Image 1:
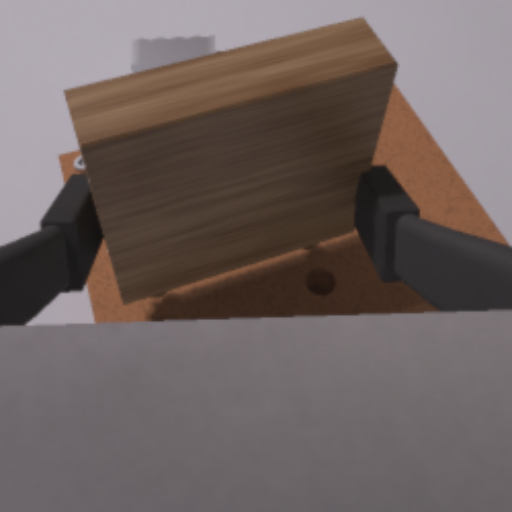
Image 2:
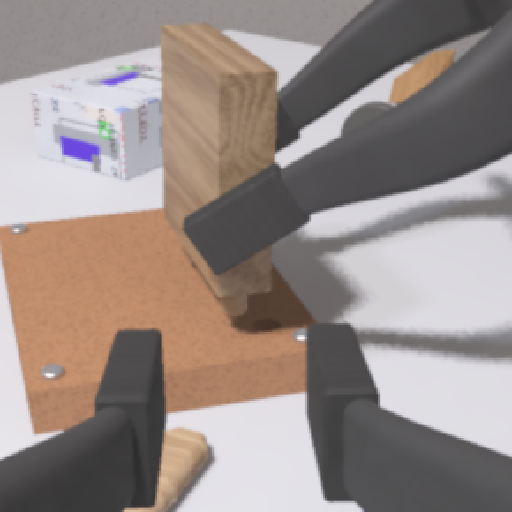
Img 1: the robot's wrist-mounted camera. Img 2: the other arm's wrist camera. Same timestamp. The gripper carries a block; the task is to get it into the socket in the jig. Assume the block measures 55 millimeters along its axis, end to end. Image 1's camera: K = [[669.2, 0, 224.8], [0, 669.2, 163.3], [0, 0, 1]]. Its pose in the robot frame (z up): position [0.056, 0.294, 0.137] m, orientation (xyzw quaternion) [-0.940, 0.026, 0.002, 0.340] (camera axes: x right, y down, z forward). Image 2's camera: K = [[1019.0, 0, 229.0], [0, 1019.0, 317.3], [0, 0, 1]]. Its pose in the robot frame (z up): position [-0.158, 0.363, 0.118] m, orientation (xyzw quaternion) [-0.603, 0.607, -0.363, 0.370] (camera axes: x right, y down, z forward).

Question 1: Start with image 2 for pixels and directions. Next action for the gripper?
Move the block 0.0076 m right and 0.0023 m farther from the camera. Then push it straight in.

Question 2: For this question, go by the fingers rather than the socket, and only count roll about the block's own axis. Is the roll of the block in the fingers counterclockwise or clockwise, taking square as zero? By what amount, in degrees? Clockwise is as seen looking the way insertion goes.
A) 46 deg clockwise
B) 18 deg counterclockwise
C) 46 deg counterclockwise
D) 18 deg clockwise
B
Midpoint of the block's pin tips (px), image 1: (232, 262)
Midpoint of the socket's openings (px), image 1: (245, 304)
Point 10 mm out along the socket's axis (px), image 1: (246, 280)
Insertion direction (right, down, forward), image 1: [0.02, 0.64, 0.77]
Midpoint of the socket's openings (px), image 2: (245, 293)
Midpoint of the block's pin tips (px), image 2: (212, 280)
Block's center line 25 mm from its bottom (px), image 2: (213, 178)
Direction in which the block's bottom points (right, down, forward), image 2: [-0.01, 0.89, 0.45]
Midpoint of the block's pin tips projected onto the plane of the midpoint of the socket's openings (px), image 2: (213, 297)
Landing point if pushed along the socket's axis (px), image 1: (232, 273)

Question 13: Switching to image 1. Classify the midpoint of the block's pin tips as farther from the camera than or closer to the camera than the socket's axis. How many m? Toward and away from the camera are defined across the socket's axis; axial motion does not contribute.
0.0075 m farther

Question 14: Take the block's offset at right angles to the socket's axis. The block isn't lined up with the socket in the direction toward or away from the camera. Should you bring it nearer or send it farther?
Nearer

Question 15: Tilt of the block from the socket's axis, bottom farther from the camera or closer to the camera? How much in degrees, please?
1 deg farther
